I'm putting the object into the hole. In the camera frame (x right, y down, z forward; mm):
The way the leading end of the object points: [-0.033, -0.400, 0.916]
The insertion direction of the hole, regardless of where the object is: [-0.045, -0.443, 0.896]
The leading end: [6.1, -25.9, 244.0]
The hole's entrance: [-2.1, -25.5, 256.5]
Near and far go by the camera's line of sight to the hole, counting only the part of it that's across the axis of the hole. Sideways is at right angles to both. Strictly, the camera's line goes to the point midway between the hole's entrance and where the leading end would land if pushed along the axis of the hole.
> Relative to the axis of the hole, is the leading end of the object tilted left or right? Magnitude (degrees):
0°
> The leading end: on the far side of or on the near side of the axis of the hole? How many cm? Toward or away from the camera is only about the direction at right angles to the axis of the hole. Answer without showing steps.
0.47 cm to the near side
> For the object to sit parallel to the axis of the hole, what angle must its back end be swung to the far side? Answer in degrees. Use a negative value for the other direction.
3
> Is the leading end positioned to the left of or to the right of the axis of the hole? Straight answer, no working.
Right
